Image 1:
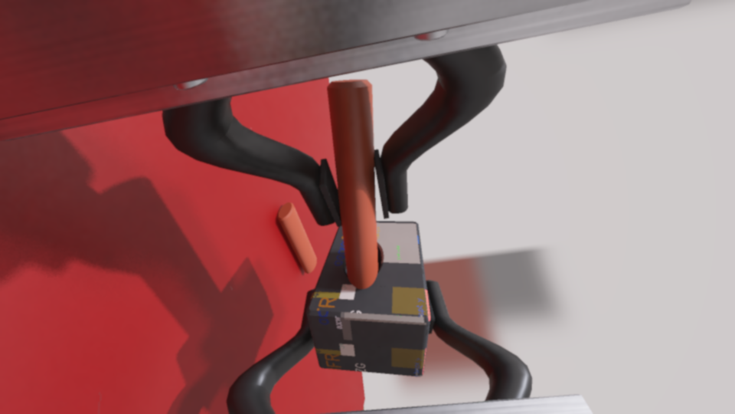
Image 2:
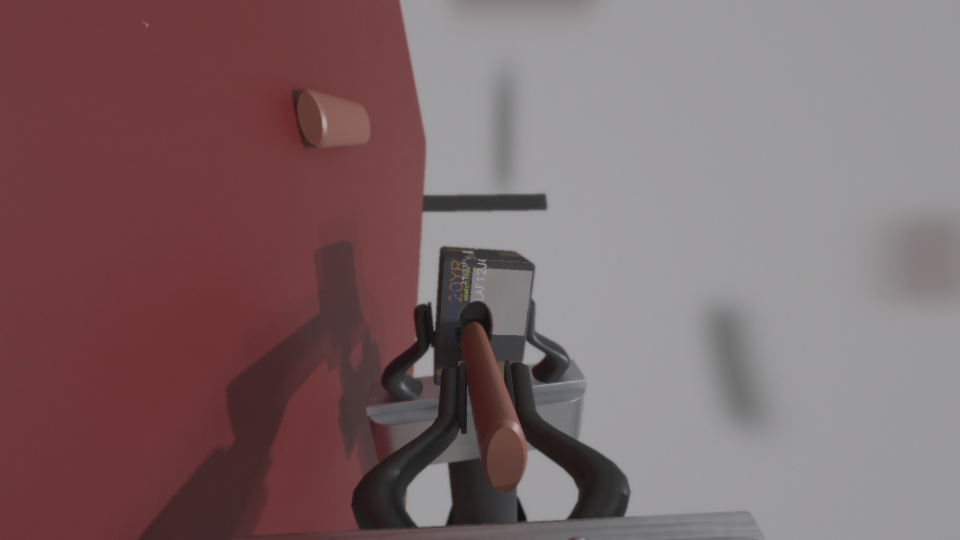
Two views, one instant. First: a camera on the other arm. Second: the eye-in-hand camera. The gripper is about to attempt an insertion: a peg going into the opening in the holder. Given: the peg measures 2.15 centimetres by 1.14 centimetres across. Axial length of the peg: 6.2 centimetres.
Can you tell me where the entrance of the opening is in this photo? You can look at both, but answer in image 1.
x=363, y=258
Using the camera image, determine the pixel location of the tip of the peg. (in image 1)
x=362, y=269
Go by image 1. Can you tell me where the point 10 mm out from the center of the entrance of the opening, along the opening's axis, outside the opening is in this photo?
x=362, y=237
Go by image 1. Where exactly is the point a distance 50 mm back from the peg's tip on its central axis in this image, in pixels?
x=352, y=130
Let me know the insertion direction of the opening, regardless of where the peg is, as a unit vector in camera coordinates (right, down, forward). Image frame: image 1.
[0.04, 0.87, 0.49]
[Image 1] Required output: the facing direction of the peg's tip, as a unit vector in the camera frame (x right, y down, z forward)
[0.04, 0.87, 0.49]
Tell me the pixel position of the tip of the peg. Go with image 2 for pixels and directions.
x=473, y=344
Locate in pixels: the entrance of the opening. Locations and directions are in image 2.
x=474, y=329
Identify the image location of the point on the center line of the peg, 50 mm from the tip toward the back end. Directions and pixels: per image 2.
x=496, y=425
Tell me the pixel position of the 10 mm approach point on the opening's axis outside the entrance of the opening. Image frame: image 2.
x=477, y=340
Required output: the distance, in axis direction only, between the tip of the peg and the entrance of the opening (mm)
0 mm
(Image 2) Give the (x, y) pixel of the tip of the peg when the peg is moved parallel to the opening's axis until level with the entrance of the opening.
x=473, y=344
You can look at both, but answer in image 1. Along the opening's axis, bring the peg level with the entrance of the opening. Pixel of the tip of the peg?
x=362, y=269
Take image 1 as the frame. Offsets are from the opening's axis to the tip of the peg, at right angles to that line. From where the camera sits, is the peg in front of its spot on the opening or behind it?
in front
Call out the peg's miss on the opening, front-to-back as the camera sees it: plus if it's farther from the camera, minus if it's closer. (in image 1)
-7 mm
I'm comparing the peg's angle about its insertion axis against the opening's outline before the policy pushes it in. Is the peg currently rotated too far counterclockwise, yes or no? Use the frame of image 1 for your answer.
Yes.
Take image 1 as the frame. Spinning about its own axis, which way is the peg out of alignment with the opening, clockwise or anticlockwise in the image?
It's out anticlockwise.
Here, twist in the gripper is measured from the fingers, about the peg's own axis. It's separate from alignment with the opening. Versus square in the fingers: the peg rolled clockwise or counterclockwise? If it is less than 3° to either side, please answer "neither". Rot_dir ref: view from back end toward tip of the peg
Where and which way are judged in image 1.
neither
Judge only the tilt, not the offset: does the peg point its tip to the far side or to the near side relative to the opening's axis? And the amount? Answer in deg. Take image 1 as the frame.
0.0°
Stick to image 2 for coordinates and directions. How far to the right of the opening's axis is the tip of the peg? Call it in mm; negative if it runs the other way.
-2
